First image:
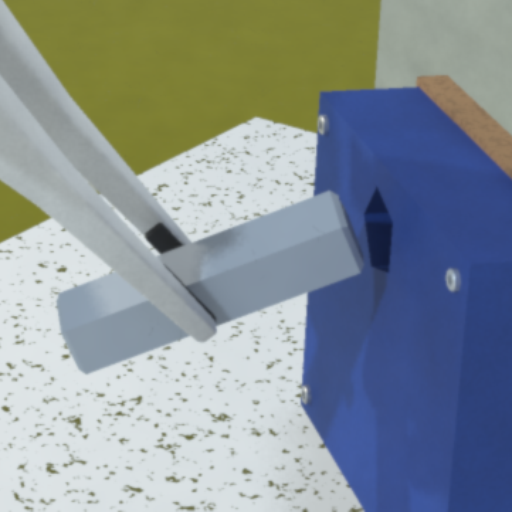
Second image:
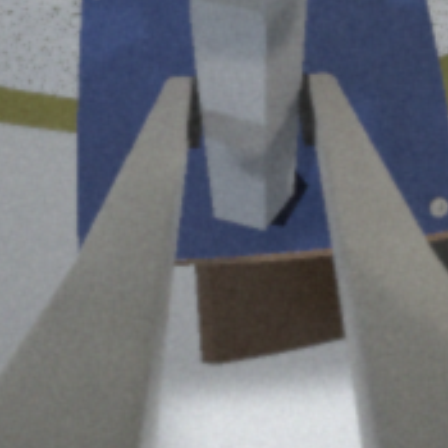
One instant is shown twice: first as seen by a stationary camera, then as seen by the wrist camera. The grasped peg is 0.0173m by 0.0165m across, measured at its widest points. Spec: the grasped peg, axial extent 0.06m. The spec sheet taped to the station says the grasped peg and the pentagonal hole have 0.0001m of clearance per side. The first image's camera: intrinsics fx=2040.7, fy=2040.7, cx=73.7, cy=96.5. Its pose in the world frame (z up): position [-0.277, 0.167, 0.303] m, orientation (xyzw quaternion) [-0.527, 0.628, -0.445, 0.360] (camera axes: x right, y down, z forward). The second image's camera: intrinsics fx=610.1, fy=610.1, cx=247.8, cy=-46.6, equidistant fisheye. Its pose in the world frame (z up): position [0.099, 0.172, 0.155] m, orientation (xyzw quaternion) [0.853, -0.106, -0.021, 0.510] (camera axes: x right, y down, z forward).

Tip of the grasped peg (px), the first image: (352, 231)
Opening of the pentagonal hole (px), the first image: (378, 232)
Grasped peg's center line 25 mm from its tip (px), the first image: (233, 275)
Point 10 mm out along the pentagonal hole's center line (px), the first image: (330, 235)
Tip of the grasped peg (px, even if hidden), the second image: (249, 197)
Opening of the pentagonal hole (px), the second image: (267, 189)
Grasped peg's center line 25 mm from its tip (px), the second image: (247, 128)
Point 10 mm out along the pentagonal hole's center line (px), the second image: (259, 185)
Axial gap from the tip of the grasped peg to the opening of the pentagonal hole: 6.5 mm
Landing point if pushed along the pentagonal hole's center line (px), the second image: (255, 199)
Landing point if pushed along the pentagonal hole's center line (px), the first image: (383, 229)
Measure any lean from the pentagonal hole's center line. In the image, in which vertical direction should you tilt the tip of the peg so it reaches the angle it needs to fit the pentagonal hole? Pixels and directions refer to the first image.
Down
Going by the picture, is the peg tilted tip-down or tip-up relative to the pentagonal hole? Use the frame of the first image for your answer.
tip-up
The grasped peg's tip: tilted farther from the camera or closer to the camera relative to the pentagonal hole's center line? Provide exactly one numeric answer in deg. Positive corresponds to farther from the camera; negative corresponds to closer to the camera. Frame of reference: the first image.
-21.6
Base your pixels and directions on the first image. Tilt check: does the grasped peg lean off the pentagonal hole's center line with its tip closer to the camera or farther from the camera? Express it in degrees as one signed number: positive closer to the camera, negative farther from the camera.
21.6
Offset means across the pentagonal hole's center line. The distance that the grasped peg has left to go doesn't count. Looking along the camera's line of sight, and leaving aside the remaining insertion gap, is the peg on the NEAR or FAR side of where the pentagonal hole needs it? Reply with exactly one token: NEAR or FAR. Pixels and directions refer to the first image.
NEAR
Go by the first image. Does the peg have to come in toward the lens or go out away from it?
out
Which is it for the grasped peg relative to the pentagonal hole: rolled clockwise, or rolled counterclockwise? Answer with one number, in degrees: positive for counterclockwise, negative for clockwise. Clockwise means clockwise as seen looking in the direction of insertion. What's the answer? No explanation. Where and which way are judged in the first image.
-0.6
